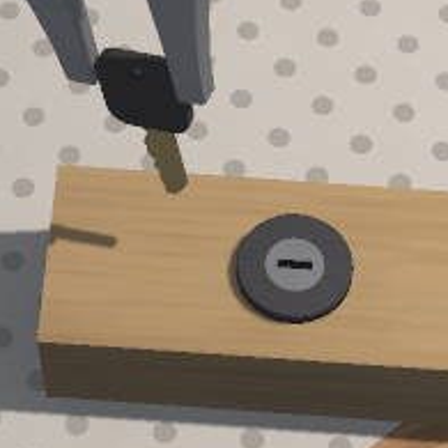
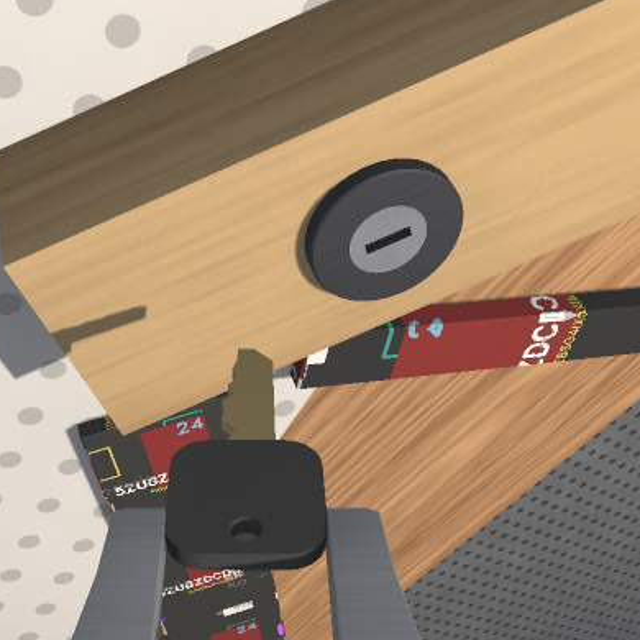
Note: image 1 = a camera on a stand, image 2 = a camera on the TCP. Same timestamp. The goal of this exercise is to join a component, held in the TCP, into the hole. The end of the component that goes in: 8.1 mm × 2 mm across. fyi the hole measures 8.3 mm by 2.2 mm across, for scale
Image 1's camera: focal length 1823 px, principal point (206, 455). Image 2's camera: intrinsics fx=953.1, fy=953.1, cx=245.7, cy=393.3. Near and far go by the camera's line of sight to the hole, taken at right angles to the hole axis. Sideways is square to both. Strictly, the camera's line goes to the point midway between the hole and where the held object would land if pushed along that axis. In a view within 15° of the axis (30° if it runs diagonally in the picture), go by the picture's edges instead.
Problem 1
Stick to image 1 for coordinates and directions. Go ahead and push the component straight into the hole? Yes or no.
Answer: No. Tilt the component's back end 12° right and 12° closer to the camera, pivoting on its tip. Turn it 19° counterclockwise, as seen from its back end. Shift the component 29.4 mm right and 7.7 mm closer to the camera. Then guide it straight in.
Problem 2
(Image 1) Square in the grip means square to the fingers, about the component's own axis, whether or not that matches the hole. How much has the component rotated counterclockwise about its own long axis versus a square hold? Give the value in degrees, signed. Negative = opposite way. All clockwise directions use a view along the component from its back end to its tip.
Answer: 0
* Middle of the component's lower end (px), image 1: (173, 190)
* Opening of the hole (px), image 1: (294, 264)
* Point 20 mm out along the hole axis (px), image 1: (300, 222)
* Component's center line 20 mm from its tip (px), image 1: (155, 128)
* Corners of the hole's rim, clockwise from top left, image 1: (277, 259), (312, 261), (312, 269), (277, 267)
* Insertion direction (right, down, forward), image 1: [-0.01, 0.38, 0.93]
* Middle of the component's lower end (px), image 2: (246, 354)
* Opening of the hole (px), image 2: (388, 240)
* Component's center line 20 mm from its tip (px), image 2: (246, 441)
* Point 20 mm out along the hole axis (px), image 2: (434, 316)
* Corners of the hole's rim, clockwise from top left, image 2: (364, 245), (409, 225), (411, 235), (367, 254)
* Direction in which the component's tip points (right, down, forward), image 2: [0.00, -0.64, 0.77]
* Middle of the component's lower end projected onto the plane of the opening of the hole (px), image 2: (217, 280)
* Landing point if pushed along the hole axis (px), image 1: (173, 229)
